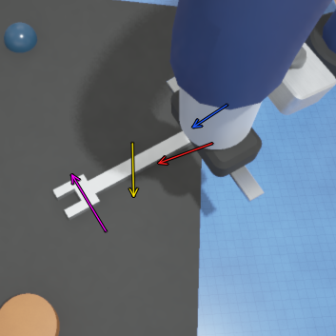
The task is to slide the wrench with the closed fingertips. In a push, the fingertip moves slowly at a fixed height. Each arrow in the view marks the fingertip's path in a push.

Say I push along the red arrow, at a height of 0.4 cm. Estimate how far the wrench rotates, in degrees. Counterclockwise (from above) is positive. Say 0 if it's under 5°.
0
